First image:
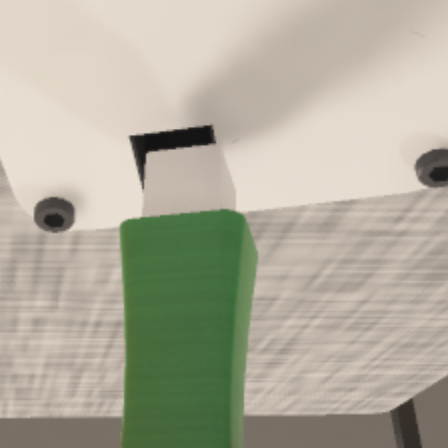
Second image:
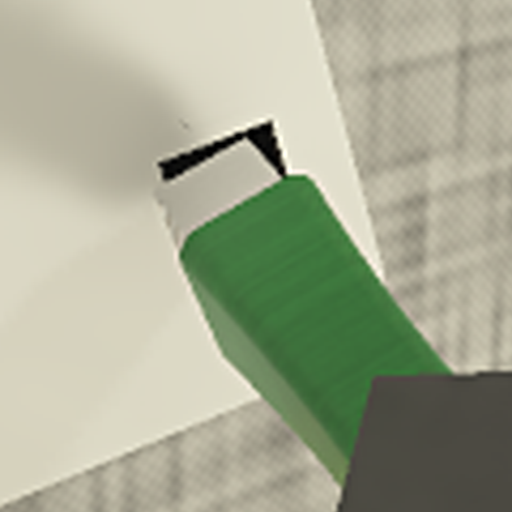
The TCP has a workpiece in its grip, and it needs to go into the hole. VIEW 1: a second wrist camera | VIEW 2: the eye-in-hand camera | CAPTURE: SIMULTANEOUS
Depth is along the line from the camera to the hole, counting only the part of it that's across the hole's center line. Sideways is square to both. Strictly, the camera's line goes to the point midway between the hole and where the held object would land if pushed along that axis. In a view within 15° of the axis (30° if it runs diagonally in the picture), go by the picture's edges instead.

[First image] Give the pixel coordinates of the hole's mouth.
(176, 159)
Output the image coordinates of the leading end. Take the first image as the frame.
(191, 168)
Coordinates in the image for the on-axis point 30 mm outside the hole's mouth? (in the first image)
(184, 319)
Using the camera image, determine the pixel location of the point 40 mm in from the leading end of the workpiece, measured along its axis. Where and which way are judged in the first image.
(183, 429)
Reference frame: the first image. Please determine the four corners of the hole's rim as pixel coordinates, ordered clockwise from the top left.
(132, 137), (209, 127), (219, 180), (146, 190)
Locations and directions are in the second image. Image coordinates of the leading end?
(214, 202)
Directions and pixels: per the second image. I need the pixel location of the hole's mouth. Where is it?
(230, 190)
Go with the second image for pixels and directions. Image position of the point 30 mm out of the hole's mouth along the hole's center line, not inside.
(318, 354)
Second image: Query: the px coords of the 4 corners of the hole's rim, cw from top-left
(163, 165), (268, 125), (294, 215), (193, 254)
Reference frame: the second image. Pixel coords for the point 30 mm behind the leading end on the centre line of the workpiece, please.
(354, 378)
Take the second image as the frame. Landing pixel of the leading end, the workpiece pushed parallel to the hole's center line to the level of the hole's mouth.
(203, 180)
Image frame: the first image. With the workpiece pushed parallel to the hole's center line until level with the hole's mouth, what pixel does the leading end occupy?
(190, 146)
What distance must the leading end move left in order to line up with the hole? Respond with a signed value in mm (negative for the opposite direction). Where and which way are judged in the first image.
2.1
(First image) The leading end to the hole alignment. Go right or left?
Left
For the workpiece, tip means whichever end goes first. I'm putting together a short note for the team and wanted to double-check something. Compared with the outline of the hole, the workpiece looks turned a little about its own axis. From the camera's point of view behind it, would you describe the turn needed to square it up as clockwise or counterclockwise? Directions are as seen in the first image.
Clockwise
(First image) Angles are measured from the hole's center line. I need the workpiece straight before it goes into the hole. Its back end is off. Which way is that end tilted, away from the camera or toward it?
Away from the camera.
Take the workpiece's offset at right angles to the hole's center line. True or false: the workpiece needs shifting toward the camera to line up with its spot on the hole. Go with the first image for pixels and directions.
False
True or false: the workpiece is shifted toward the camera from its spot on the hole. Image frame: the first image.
True
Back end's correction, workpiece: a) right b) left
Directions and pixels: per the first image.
a
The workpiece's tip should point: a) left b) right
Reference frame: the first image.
a
